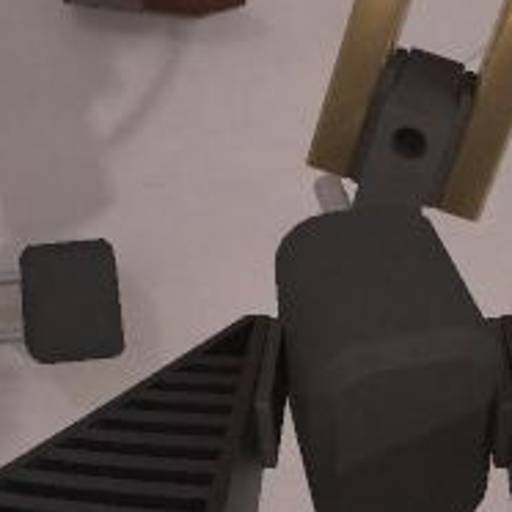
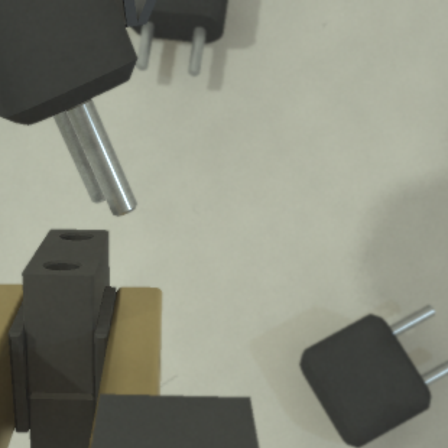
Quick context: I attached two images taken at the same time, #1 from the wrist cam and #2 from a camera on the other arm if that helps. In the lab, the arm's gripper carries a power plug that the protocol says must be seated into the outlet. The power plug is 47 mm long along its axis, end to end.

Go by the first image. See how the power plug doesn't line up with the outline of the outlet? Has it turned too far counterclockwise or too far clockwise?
counterclockwise
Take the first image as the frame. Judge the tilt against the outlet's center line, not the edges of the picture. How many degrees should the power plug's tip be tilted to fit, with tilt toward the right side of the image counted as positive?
24°
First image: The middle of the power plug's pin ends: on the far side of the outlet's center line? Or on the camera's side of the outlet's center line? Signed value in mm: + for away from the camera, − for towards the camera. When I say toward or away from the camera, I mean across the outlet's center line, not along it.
7
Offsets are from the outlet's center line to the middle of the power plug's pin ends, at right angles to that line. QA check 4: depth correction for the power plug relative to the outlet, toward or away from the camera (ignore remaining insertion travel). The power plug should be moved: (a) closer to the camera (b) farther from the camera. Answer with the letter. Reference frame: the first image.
a
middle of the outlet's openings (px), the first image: (390, 197)
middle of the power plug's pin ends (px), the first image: (329, 237)
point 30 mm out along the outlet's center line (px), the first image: (353, 302)
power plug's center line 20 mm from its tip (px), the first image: (357, 318)
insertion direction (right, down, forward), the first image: [0.16, -0.35, 0.92]
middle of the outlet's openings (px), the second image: (70, 249)
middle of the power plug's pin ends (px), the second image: (114, 205)
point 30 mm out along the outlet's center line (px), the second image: (65, 55)
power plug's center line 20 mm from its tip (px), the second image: (63, 91)
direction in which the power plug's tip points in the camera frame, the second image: [0.38, 0.85, 0.37]
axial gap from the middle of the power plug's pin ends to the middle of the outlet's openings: 6 mm
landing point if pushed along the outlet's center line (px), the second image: (114, 240)
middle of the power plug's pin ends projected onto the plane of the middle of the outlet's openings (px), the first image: (337, 219)
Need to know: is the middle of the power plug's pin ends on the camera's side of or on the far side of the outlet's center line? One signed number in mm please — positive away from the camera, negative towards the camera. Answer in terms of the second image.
6
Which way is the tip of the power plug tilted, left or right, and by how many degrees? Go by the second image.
Right, 24 degrees
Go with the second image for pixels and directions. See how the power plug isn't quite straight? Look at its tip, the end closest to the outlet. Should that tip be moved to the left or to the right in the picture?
Left
